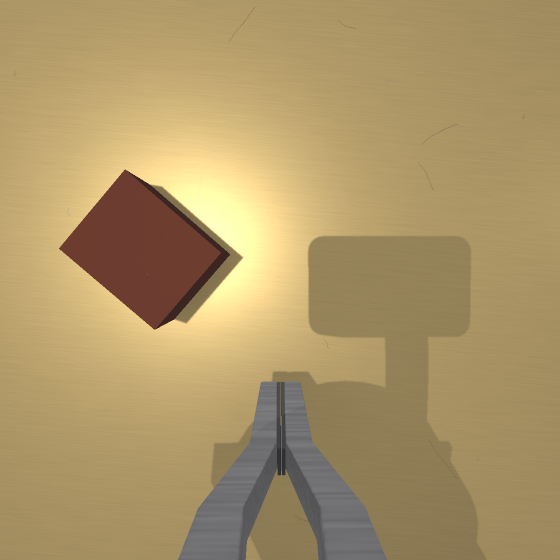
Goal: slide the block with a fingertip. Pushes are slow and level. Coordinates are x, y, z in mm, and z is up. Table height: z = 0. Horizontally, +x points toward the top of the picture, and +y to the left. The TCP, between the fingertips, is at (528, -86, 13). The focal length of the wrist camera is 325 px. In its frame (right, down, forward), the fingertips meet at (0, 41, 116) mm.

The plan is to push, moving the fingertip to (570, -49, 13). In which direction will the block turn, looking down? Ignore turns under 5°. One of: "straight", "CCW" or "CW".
straight

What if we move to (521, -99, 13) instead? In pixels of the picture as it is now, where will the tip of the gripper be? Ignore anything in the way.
(318, 414)
